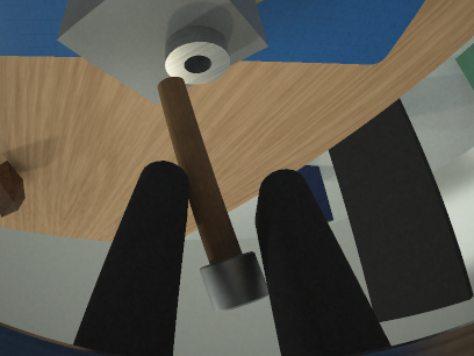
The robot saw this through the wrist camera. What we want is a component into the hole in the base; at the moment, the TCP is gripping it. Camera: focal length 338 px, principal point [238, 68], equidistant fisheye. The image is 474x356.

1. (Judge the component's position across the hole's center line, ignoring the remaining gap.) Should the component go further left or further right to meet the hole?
right
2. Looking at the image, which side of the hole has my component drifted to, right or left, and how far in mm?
Left, 9 mm
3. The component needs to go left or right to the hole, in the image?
Right
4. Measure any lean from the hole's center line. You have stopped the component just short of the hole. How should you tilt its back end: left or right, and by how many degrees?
Left, 10.8°
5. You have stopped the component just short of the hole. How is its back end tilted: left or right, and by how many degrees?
Right, 10.8°
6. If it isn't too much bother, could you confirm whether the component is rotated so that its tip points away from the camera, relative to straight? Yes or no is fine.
No
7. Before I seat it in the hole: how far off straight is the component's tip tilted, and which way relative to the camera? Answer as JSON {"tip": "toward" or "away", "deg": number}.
{"tip": "toward", "deg": 4.2}
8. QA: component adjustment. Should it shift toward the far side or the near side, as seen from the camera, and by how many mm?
Far side, 5 mm
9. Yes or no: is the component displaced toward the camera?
Yes
